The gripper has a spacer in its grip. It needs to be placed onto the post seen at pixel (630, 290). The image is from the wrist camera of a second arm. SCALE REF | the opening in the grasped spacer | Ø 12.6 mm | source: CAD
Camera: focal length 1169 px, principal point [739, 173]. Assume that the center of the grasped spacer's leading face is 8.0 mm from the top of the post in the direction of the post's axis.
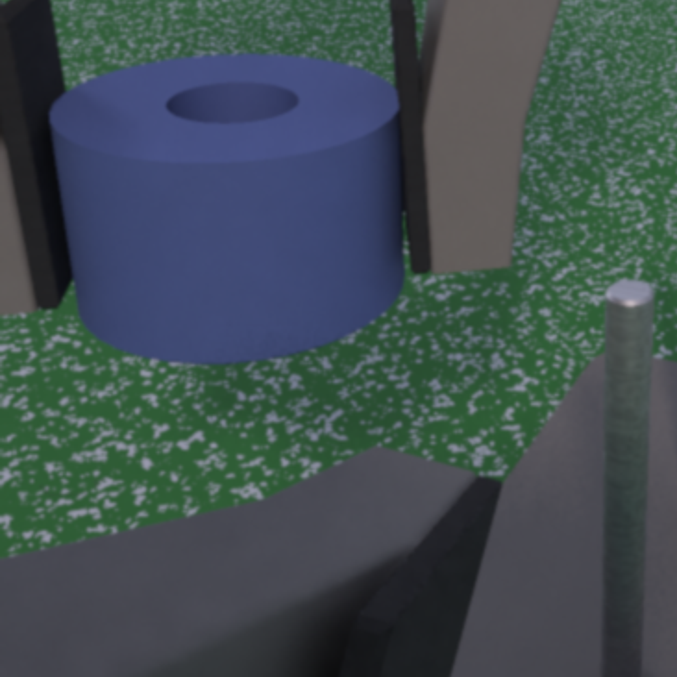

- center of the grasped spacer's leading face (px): [248, 285]
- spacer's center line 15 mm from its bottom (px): [238, 158]
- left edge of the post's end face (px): [609, 291]
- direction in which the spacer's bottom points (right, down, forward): [-0.09, 0.92, 0.38]
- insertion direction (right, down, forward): [-0.06, 0.91, 0.41]
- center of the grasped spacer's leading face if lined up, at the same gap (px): [631, 233]
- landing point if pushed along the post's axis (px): [257, 347]
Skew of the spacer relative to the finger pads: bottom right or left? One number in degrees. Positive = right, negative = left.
-2
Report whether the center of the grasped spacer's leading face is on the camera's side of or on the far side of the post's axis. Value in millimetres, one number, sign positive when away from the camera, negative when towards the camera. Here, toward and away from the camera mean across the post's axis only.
-6.7
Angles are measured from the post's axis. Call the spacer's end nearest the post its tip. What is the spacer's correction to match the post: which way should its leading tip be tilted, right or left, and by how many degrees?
Right, 2 degrees
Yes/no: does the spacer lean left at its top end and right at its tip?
no
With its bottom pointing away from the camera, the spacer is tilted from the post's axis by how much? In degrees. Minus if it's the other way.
-1
